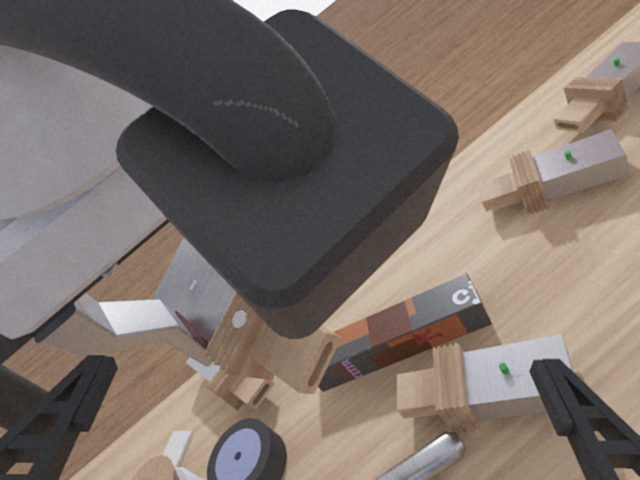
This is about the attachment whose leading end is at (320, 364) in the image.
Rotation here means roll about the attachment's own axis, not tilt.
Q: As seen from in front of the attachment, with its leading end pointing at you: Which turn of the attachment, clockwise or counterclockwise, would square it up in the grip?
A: Clockwise
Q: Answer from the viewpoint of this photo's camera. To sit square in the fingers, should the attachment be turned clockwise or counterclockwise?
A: Clockwise
